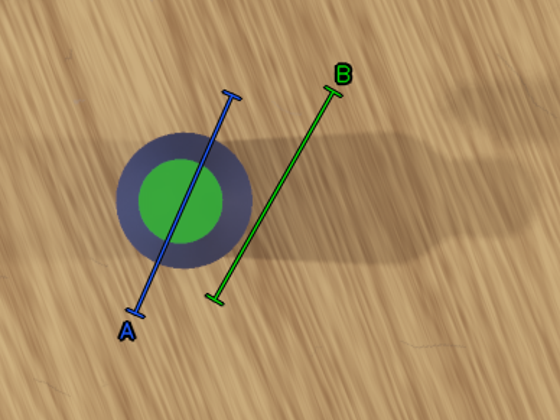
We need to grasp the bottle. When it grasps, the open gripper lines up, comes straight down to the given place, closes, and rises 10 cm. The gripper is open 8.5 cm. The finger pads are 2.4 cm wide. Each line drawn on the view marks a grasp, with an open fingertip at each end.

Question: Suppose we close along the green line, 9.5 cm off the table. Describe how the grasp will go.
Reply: A finger catches its edge, and pushes it aside.
